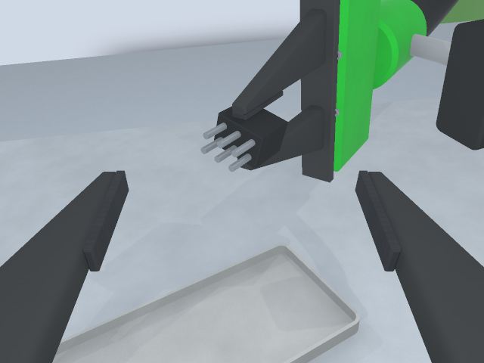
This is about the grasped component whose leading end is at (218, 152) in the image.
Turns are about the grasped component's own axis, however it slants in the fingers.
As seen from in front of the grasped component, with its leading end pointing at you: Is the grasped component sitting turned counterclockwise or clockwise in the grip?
Clockwise
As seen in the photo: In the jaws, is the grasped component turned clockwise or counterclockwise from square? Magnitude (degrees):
Clockwise, 17 degrees
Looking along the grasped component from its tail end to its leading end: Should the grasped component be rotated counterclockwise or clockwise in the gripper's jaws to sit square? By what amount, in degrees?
Clockwise, 17 degrees
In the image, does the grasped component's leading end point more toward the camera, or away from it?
Toward
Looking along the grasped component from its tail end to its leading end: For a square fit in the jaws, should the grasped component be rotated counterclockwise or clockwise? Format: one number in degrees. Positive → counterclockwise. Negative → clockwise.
-17
